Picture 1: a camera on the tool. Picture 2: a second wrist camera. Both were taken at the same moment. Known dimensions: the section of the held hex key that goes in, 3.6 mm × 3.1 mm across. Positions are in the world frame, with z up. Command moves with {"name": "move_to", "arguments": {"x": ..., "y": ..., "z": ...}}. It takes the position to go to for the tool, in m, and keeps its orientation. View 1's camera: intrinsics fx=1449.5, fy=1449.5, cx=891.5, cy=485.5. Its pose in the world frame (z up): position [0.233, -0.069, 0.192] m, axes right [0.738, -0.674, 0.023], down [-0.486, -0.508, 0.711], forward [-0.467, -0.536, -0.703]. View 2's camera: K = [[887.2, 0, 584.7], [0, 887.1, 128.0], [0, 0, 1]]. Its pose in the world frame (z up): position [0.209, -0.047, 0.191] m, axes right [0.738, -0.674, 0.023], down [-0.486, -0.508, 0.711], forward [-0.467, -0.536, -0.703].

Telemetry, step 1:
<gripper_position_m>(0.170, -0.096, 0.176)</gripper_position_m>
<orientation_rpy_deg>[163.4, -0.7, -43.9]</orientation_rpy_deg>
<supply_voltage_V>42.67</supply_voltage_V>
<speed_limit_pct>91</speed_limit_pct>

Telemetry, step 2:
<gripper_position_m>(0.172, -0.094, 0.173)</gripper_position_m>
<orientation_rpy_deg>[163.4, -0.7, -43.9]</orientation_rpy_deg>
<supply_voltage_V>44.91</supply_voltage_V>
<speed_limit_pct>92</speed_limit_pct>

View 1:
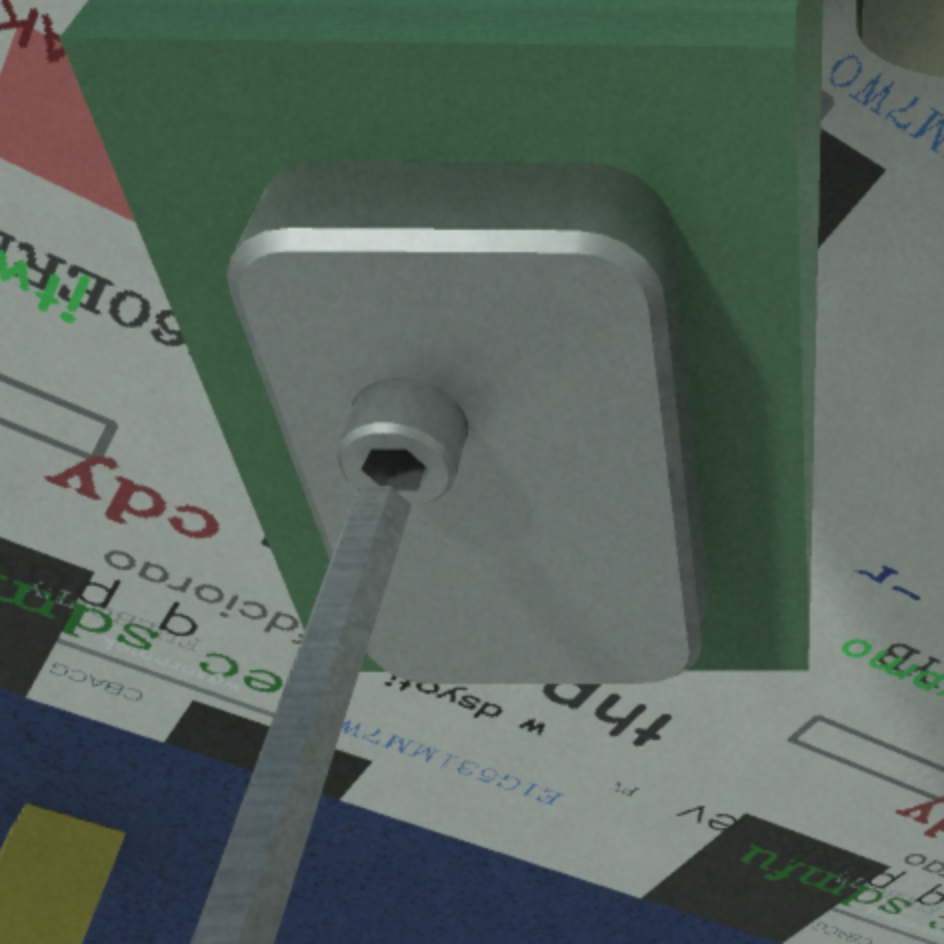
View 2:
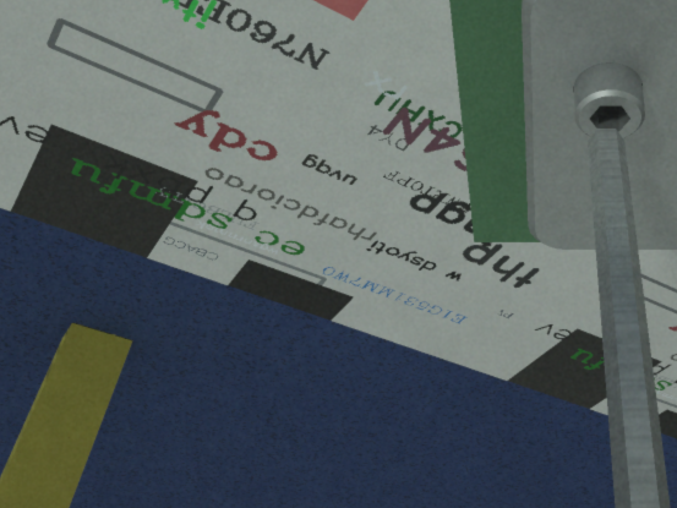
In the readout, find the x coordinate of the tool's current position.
0.172

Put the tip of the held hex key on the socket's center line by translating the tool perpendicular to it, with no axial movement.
{"name": "move_to", "arguments": {"x": 0.173, "y": -0.094, "z": 0.173}}

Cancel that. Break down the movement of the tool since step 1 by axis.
(0.002, 0.002, -0.003)
